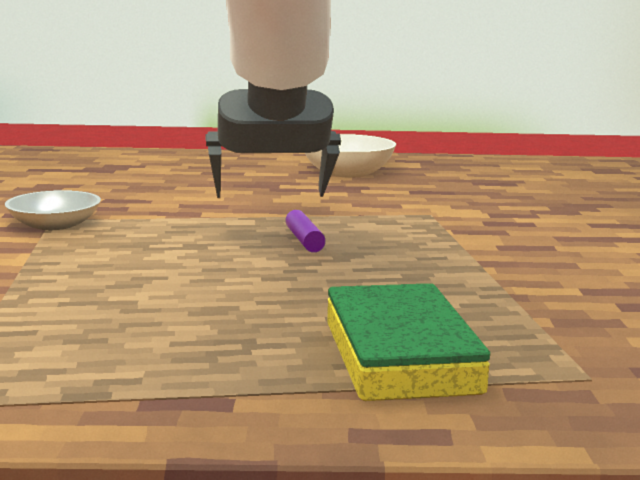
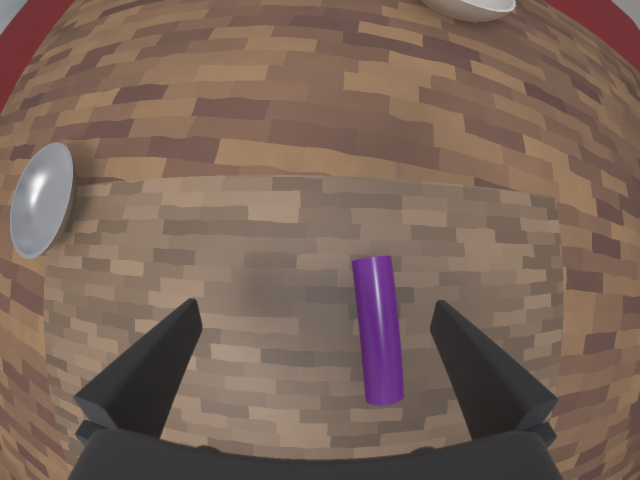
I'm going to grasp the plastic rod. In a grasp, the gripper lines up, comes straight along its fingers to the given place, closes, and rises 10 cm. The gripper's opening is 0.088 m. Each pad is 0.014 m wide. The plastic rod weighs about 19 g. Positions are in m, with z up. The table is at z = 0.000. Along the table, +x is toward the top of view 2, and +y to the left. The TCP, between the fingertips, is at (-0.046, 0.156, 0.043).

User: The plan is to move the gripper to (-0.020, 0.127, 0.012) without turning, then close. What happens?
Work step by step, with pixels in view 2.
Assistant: Open fingertips: (282, 254) and (457, 254)
Their height above the table: 0.012 m
Way in: clear.
The fingers overlap it by 0.013 m from their tips.
Width at the pads: 0.019 m
Once gripped, the pads press on it about 5° from head-on.
Weight: about 19 g
Center of mass: (379, 331)
The pads can hold that.
Answer: It's held firmly, and lifts cleanly.

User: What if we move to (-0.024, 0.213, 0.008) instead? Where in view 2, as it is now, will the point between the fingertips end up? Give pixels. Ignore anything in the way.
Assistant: (203, 263)

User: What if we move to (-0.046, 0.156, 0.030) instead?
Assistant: (316, 315)
